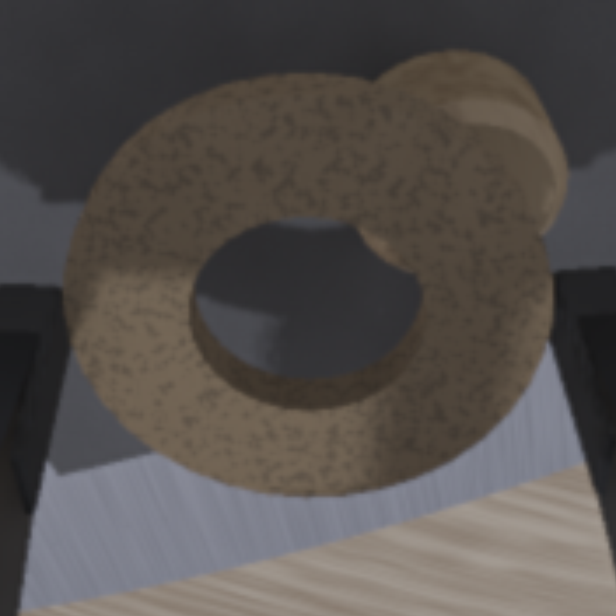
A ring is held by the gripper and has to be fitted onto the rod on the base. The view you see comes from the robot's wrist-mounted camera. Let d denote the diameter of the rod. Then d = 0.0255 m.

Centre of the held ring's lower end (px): (308, 289)
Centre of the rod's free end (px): (465, 203)
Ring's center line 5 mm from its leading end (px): (307, 313)
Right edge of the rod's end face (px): (555, 182)
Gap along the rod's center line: 4 mm
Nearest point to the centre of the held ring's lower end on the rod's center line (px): (472, 225)
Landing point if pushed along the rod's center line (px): (305, 265)
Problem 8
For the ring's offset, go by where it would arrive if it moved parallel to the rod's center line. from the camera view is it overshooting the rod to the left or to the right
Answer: to the left
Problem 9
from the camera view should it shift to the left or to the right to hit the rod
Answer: to the right
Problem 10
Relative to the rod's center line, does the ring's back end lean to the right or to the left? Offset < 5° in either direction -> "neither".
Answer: neither
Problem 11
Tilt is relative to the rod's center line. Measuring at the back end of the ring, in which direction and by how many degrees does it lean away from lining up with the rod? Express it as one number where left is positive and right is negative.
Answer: +4°
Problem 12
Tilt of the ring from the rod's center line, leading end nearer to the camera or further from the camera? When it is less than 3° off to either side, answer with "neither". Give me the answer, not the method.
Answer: Further
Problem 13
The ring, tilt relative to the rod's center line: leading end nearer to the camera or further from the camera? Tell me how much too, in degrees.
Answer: Further, 8°
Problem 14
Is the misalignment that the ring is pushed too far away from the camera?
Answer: Yes
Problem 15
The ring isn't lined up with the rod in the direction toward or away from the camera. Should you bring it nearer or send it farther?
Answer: Nearer
